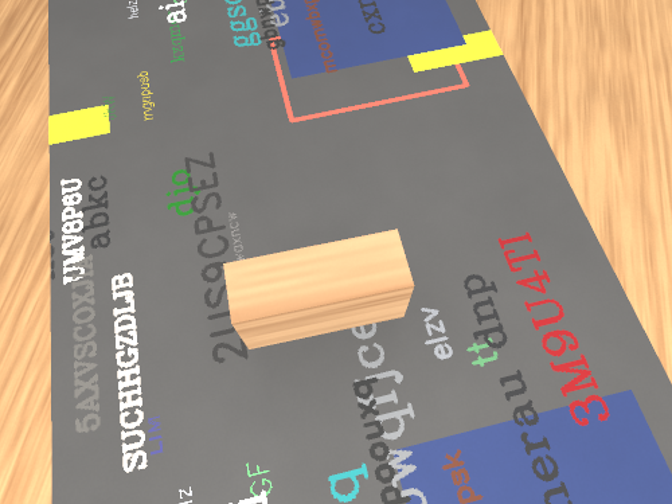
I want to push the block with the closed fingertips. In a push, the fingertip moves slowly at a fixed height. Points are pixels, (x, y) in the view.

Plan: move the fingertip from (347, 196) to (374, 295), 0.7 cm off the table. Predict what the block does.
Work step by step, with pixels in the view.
In the view, it goes mostly down.
The center of mass is at (319, 292). Projected to the push's height, it's at (320, 300).
The push's line passes right of the center of mass.
Pushing down, right of the center of mass, turns it clockwise.
Answer: It slides, and turns clockwise by about 45° (seen from above).
